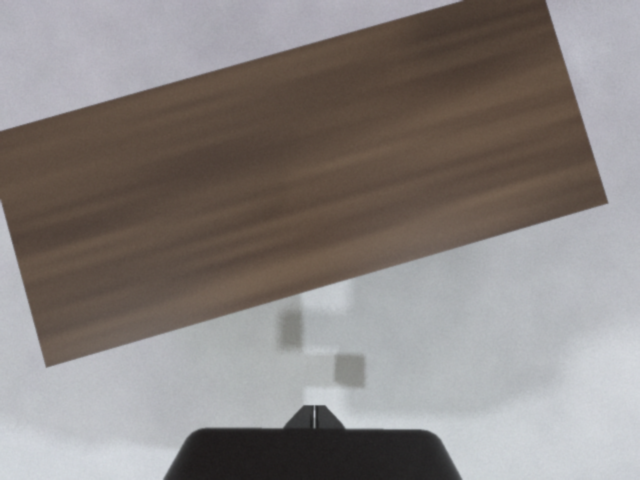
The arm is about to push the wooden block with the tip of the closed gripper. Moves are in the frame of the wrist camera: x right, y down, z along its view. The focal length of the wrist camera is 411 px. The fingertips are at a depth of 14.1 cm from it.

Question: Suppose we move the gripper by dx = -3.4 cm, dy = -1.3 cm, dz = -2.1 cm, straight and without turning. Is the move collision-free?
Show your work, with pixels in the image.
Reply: Path of the gripper's tip: (314, 418) to (197, 403)
Height above the table: 2.6 cm to 4.7 cm
Nothing is in the way.
Answer: Yes.

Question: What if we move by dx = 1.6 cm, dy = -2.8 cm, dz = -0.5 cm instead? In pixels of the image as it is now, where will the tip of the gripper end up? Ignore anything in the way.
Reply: (363, 339)
